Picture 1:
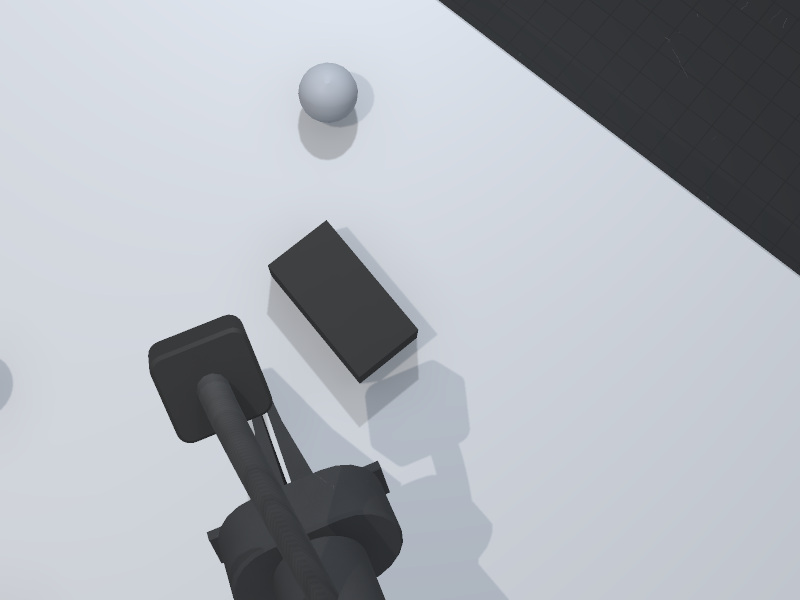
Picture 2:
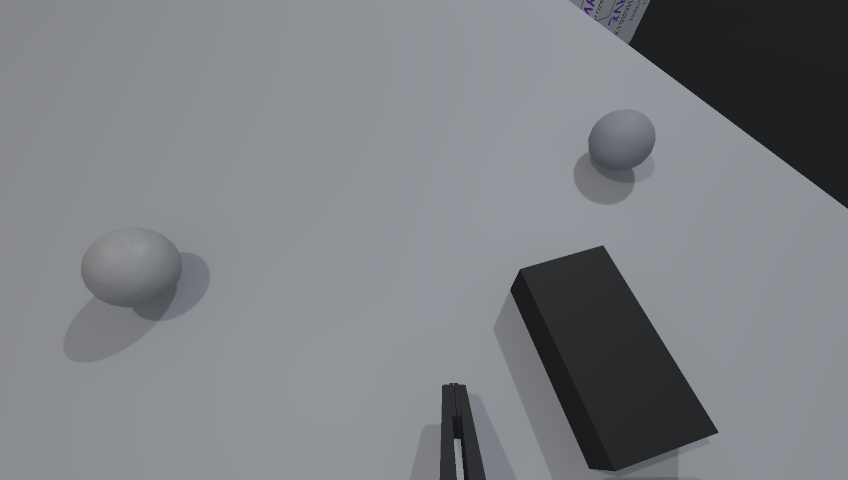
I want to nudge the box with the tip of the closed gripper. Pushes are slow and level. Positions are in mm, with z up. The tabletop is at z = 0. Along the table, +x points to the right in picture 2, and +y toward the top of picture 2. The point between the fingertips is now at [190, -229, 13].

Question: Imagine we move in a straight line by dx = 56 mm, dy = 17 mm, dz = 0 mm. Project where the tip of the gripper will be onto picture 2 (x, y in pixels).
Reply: [576, 354]

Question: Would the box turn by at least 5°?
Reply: No.

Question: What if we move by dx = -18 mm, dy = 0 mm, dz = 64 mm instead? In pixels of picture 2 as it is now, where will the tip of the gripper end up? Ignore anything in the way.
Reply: [401, 362]

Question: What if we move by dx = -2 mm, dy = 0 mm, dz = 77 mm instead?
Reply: [460, 351]

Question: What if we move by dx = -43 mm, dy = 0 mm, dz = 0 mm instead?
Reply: [353, 394]
